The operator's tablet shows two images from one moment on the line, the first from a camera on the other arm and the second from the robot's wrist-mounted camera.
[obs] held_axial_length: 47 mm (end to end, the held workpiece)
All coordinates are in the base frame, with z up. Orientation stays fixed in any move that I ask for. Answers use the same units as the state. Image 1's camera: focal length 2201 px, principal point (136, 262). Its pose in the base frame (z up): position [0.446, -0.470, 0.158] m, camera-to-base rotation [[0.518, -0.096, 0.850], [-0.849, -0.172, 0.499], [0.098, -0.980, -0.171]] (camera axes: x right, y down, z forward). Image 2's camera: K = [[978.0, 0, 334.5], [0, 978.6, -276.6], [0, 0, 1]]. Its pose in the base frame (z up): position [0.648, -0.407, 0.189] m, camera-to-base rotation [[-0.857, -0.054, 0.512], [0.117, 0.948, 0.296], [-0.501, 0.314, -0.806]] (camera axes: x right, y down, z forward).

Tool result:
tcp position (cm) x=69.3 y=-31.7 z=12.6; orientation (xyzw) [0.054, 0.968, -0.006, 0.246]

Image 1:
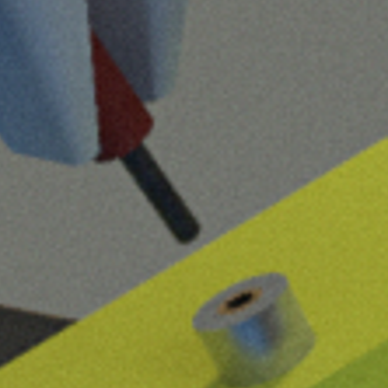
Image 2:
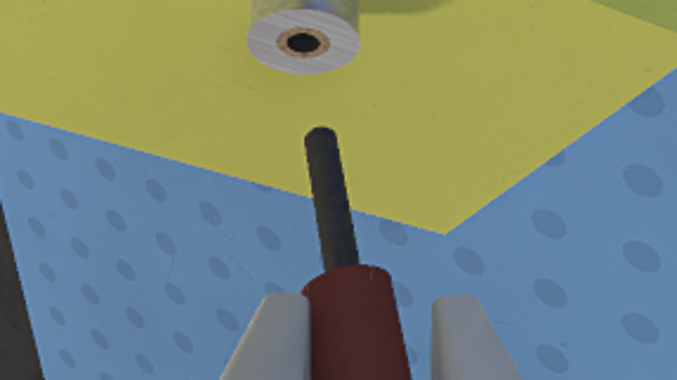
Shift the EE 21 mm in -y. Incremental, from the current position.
x=0.0 y=-2.1 z=0.0

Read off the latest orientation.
[0.054, 0.968, -0.006, 0.246]
